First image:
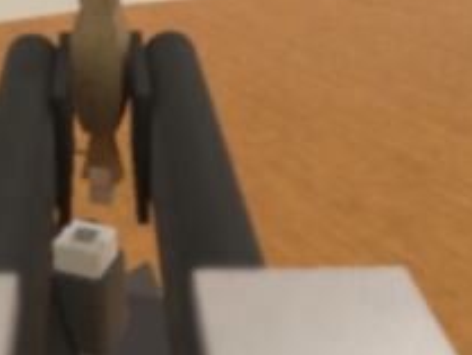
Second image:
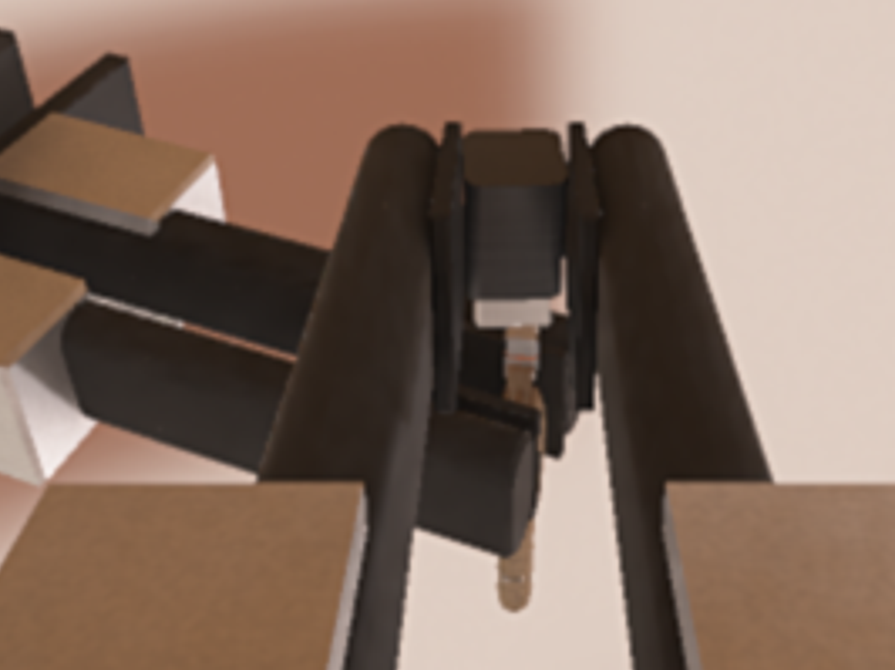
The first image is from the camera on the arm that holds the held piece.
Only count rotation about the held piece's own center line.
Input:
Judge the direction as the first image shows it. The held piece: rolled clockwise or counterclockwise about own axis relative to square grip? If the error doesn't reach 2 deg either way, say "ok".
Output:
Clockwise

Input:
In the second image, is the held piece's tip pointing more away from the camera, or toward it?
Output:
Toward

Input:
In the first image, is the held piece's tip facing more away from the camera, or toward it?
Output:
Away
